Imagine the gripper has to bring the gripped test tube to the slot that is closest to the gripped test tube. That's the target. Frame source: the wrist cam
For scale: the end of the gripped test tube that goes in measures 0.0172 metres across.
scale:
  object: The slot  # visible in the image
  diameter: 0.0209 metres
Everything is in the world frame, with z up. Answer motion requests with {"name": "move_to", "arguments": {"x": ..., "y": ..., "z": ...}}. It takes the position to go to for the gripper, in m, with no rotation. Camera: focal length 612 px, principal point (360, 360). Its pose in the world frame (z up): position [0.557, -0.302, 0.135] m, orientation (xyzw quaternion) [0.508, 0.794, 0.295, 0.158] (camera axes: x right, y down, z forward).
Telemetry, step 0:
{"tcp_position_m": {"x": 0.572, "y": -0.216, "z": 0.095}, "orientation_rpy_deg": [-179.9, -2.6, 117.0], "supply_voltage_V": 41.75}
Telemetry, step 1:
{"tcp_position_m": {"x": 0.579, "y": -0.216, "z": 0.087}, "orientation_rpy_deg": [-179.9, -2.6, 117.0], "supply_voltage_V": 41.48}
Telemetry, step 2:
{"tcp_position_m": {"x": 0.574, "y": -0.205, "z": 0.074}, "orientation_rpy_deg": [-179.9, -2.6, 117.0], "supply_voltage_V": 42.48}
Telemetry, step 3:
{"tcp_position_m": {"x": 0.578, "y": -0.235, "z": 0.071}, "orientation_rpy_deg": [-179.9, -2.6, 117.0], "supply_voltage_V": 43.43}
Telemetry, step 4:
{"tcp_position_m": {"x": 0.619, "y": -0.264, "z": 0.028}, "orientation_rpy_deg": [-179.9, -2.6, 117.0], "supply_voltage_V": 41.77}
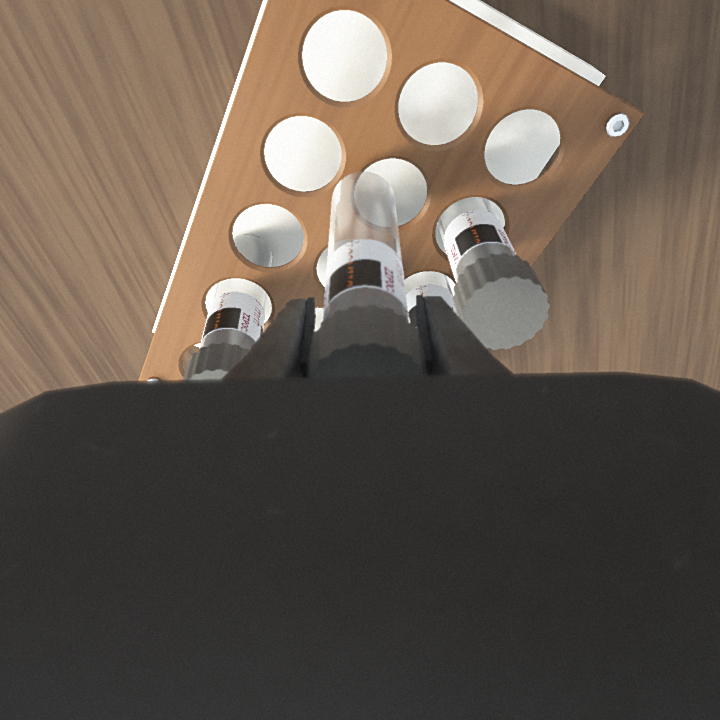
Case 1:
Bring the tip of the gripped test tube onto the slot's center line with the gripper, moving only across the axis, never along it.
{"name": "move_to", "arguments": {"x": 0.617, "y": -0.256, "z": 0.028}}
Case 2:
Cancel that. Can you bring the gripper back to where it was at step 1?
{"name": "move_to", "arguments": {"x": 0.579, "y": -0.216, "z": 0.087}}
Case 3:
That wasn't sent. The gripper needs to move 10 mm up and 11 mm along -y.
{"name": "move_to", "arguments": {"x": 0.619, "y": -0.275, "z": 0.038}}
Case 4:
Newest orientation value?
[-179.9, -2.6, 117.0]
